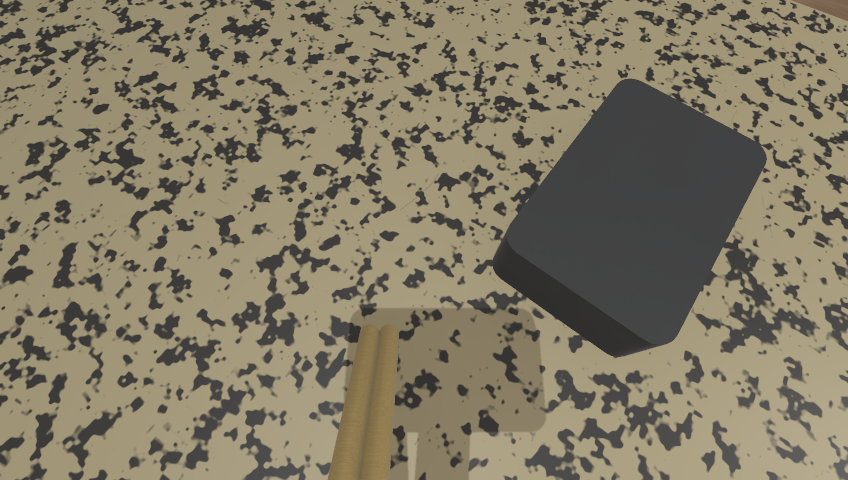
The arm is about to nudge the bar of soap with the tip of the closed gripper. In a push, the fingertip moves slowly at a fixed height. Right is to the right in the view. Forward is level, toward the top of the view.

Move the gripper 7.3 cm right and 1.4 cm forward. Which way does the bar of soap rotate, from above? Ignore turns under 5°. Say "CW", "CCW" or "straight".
CCW

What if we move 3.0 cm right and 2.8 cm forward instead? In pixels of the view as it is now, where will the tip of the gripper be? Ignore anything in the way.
(480, 243)
